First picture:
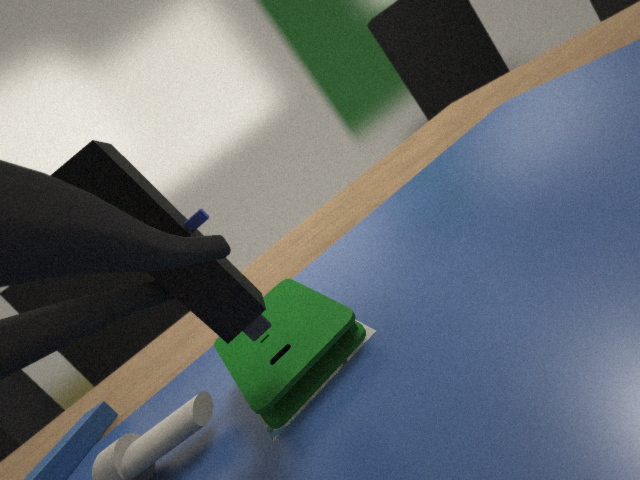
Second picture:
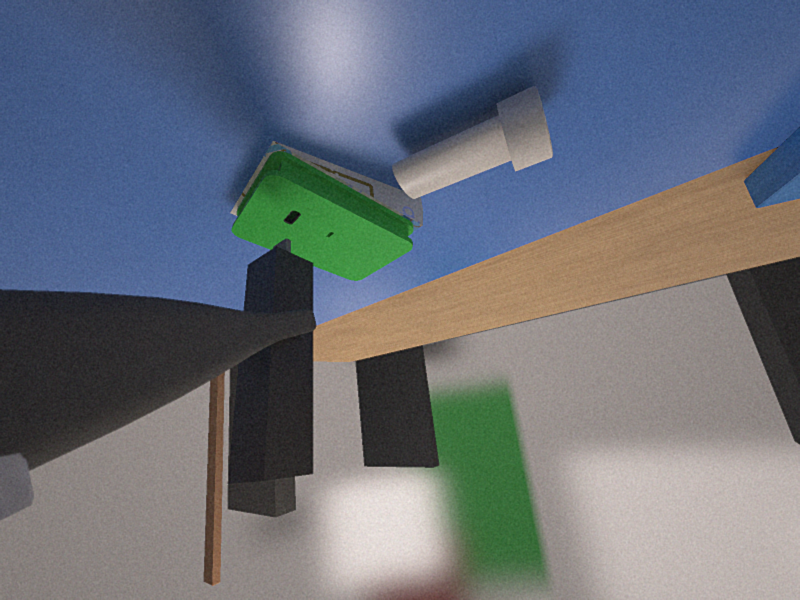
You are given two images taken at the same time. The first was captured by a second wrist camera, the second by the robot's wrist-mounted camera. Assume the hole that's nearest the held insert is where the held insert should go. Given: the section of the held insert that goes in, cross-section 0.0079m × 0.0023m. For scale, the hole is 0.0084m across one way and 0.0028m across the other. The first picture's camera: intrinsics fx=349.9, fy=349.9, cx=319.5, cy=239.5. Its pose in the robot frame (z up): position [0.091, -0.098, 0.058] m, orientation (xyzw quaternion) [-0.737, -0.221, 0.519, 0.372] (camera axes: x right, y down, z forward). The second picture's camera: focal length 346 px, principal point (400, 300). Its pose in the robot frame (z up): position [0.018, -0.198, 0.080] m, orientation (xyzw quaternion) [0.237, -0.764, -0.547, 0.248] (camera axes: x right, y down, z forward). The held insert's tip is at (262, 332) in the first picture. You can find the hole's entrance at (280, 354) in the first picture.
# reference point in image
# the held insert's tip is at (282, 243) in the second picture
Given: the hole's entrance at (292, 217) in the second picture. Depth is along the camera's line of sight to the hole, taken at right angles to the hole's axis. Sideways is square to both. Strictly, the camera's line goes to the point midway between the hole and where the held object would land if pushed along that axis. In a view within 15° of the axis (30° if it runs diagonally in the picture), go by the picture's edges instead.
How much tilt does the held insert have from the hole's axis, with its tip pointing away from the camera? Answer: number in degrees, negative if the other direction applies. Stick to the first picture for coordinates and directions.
-6
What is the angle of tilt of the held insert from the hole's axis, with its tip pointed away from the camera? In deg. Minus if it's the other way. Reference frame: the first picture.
-6
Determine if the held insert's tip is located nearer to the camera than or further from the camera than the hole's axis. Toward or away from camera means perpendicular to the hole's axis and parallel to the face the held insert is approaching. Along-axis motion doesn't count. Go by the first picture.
Nearer
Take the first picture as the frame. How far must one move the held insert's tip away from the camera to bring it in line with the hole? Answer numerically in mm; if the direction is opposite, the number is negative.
1.4
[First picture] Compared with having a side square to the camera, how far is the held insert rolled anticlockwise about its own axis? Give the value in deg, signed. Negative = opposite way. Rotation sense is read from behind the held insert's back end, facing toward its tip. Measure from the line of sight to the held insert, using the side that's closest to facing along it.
-14
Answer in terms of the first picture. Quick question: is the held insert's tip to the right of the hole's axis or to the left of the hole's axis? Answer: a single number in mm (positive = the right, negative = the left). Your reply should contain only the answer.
0.2
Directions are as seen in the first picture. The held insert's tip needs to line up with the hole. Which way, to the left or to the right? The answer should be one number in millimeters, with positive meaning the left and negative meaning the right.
0.2
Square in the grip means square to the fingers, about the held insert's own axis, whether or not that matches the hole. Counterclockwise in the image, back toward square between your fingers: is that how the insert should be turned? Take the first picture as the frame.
No
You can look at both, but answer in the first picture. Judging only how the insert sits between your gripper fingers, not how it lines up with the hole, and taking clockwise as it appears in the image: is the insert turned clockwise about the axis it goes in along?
No
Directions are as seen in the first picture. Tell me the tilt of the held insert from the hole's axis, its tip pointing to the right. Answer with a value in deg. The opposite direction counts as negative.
6
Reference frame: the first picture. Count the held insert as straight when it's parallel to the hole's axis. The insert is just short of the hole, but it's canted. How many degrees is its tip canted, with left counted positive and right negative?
-6°
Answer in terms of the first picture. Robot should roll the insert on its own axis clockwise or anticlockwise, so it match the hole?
anticlockwise
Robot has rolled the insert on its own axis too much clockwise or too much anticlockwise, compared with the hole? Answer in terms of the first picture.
clockwise
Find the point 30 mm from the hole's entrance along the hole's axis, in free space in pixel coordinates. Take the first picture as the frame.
(227, 291)
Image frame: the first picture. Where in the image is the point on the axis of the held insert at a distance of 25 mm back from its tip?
(207, 280)
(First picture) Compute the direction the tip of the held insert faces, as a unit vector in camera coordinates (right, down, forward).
[0.63, 0.72, 0.31]
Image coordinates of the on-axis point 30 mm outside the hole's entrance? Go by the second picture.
(275, 293)
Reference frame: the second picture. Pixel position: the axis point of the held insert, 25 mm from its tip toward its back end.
(278, 311)
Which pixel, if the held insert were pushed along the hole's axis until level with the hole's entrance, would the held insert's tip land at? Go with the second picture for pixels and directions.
(288, 216)
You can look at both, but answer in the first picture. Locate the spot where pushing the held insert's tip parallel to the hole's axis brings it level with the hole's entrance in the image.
(282, 355)
